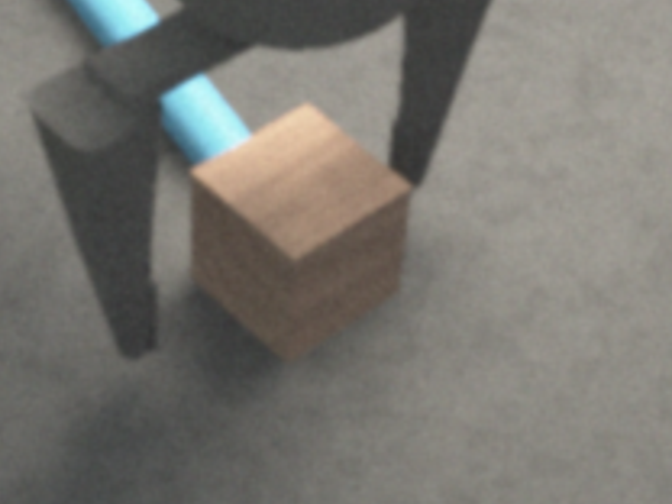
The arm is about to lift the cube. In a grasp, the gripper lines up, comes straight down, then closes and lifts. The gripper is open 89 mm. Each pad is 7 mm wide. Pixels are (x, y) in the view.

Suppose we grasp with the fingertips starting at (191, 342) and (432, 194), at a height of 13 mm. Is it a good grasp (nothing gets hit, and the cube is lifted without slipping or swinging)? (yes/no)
yes
